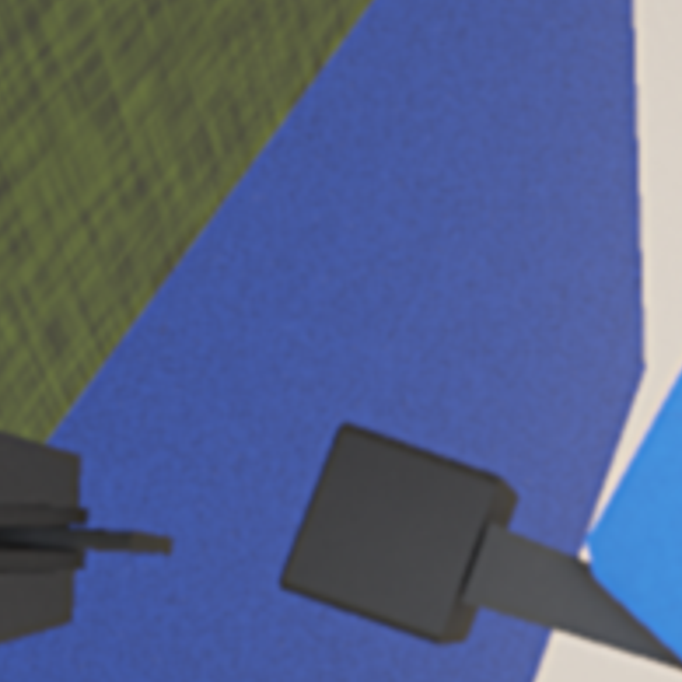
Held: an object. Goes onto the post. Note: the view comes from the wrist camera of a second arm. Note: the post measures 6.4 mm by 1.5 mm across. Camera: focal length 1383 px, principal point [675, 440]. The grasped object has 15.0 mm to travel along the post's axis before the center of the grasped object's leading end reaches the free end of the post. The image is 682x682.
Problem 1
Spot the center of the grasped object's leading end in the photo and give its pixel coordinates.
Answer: [334, 512]
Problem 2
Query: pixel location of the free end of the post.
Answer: [153, 543]
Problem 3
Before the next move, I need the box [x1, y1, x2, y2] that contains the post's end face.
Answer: [131, 530, 173, 555]
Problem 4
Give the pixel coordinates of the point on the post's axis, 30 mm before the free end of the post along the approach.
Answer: [514, 560]
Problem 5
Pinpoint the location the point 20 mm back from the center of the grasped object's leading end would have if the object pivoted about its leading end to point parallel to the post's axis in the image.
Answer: [581, 522]
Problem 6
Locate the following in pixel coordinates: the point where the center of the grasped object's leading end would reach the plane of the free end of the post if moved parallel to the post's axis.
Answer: [157, 504]
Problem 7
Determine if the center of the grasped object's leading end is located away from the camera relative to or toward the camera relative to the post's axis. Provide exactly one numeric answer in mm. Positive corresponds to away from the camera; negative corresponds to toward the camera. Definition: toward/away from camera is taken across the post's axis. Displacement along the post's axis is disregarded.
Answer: 0.3
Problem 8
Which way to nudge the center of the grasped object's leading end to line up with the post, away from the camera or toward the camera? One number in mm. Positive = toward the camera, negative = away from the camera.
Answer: 0.3
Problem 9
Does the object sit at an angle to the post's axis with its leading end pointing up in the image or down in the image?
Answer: Up
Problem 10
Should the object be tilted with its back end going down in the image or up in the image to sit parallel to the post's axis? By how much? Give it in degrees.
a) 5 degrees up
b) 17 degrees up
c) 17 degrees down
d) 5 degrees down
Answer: b
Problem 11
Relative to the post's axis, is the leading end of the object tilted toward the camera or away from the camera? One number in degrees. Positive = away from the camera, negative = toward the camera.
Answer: -10
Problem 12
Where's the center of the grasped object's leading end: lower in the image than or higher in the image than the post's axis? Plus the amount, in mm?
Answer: Higher, 3.1 mm
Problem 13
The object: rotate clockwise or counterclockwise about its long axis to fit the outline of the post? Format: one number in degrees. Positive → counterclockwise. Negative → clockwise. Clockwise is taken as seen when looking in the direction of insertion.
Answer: 0
